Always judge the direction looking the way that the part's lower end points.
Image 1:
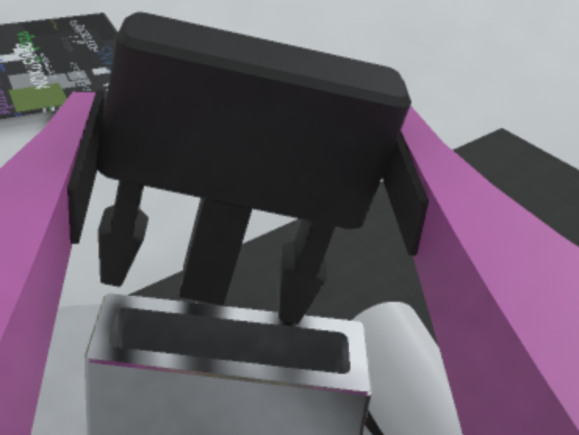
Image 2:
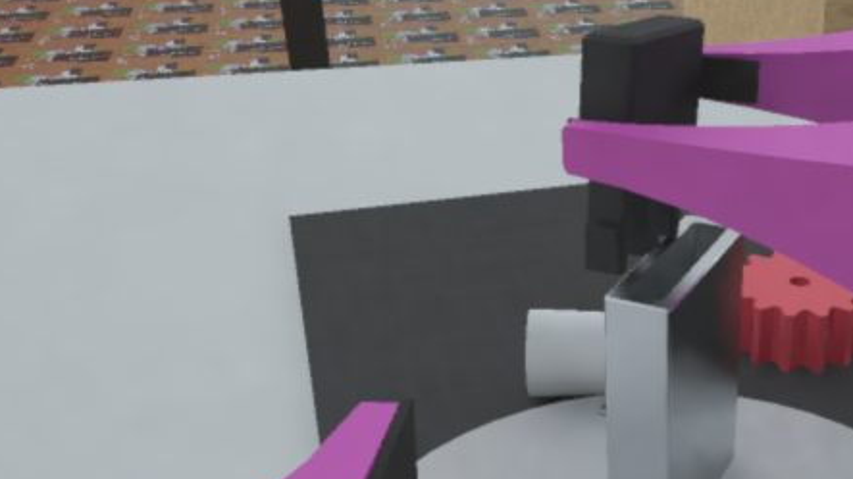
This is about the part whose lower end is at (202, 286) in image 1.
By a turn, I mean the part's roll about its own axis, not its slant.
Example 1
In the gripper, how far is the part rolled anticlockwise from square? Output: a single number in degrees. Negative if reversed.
-3.8

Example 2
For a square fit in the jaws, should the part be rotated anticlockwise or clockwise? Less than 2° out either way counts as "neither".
Anticlockwise
